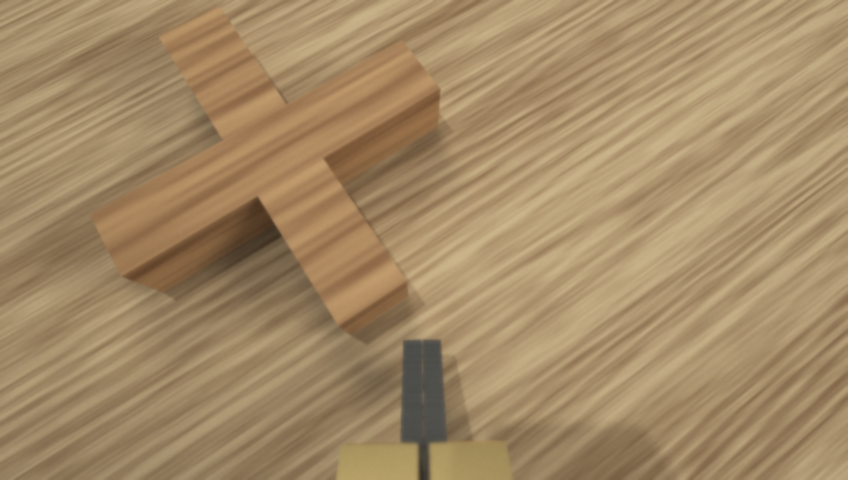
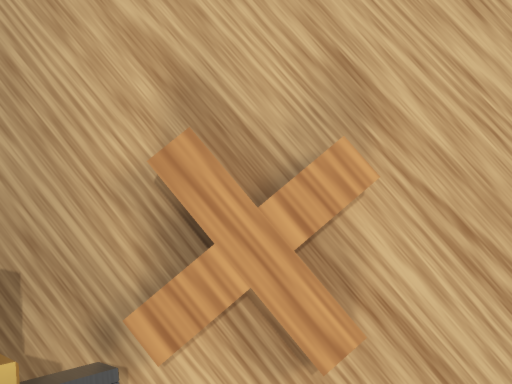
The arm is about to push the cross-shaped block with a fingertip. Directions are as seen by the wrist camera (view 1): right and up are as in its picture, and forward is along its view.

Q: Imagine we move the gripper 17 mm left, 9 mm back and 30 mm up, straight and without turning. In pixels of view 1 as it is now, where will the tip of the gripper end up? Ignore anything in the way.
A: (352, 251)

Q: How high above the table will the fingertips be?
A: 29 mm

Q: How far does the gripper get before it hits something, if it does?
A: About 19 mm

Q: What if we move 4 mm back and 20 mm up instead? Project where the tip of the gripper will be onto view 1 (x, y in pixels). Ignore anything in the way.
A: (422, 291)

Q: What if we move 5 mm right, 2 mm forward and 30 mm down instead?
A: (439, 474)
